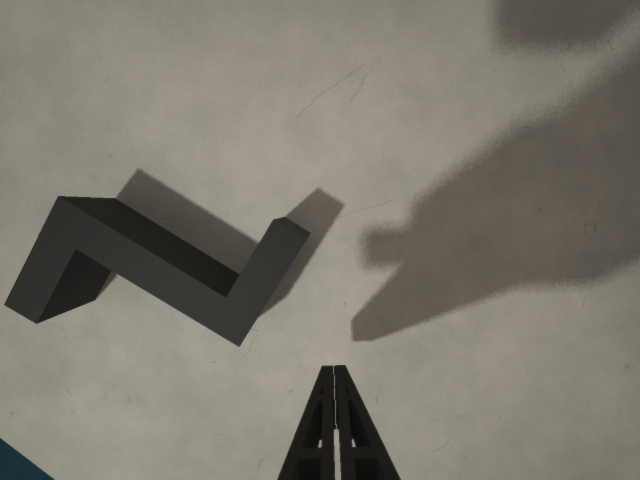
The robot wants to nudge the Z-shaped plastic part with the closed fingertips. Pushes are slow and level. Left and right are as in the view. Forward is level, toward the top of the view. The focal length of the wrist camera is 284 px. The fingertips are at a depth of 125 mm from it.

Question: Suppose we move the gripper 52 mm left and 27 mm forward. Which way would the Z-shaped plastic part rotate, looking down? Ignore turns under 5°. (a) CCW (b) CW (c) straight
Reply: c

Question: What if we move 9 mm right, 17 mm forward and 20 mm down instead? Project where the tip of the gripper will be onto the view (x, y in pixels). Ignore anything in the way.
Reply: (351, 322)

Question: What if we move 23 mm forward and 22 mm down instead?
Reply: (333, 309)
